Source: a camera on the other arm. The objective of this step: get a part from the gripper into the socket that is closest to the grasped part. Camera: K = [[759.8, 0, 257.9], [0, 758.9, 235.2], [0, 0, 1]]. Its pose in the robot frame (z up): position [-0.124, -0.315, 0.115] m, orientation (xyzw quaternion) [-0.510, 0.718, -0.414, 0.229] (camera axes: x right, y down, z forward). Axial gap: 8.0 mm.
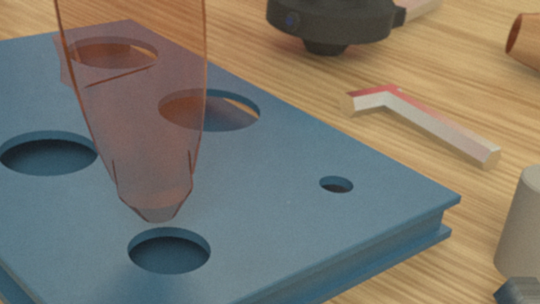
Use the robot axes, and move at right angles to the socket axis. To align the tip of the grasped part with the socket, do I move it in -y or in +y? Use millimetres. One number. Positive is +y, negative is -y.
-1.7
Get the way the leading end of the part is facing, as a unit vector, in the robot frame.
[-0.01, -0.13, -0.99]
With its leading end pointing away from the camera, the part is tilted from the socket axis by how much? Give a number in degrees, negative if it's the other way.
2
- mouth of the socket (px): (169, 249)
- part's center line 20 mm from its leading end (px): (148, 134)
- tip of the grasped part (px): (158, 213)
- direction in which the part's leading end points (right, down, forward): [0.03, 0.81, 0.59]
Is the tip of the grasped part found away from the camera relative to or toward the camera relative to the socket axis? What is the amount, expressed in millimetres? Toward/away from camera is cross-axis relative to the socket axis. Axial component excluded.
2.8 mm away
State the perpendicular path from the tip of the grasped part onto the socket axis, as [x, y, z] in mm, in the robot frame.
[-3.5, -1.7, 0.0]
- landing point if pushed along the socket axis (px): (158, 242)
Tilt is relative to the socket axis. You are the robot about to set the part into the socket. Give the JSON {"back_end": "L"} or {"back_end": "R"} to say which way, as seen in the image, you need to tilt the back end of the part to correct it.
{"back_end": "R"}
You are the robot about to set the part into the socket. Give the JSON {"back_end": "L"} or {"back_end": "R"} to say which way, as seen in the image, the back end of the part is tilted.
{"back_end": "L"}
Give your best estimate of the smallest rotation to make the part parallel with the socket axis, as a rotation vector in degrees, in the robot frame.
[8, 0, 0]
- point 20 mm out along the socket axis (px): (172, 173)
